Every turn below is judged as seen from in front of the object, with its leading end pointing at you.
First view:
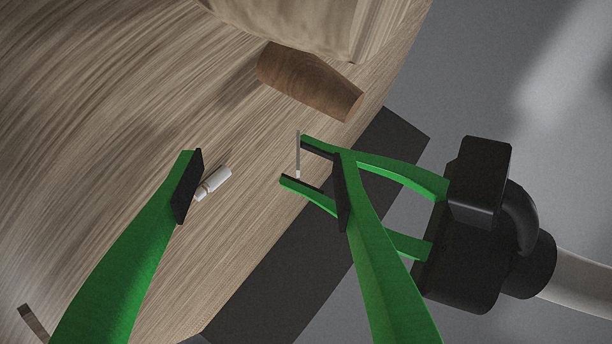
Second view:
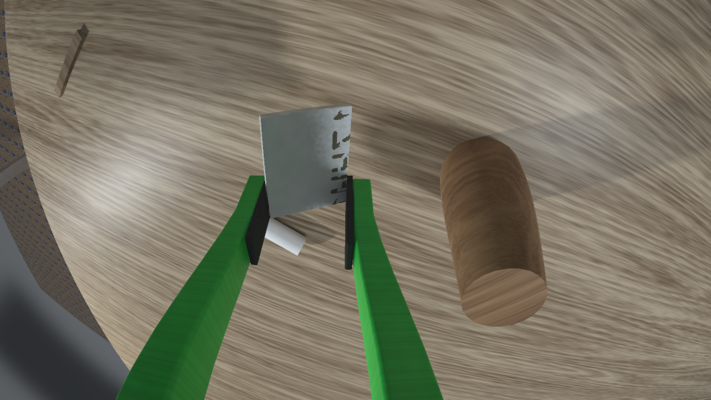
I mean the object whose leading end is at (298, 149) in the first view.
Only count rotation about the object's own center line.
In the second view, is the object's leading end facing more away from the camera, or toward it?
Toward
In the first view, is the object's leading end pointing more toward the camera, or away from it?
Toward
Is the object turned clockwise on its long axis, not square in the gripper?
No
